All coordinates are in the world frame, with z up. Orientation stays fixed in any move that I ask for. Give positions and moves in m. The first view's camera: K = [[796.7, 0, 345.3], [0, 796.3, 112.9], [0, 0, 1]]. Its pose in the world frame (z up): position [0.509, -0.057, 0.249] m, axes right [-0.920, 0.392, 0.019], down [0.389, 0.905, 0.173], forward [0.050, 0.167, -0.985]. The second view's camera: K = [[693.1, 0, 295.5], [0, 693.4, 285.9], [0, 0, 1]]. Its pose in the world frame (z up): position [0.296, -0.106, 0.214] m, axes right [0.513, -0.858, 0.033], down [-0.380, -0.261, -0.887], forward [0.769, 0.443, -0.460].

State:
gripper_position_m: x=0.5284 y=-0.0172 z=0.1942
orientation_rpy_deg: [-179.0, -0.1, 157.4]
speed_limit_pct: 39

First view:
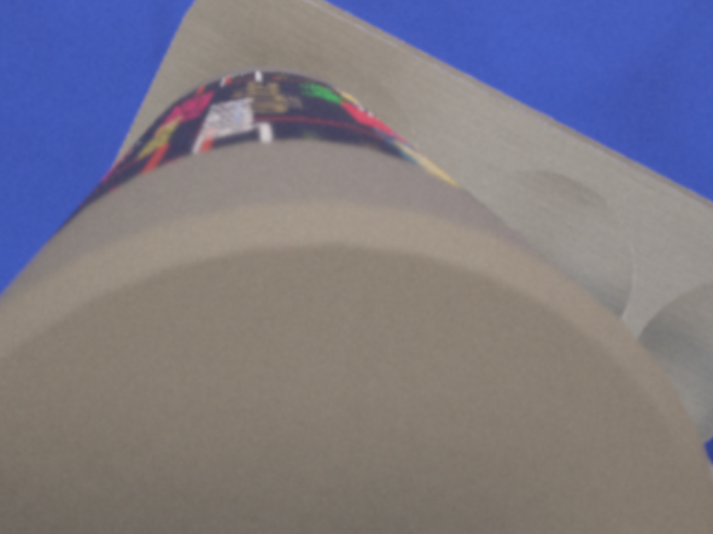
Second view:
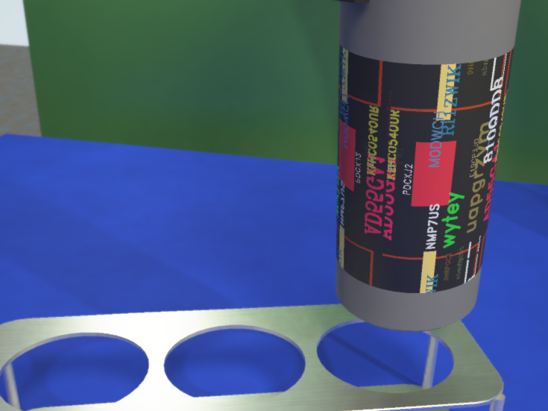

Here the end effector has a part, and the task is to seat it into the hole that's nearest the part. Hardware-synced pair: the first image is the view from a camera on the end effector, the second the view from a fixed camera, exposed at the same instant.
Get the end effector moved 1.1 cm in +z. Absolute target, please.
x=0.5284 y=-0.0172 z=0.2052

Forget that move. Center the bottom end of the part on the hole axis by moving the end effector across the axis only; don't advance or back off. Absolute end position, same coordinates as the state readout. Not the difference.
x=0.5220 y=-0.0136 z=0.1942
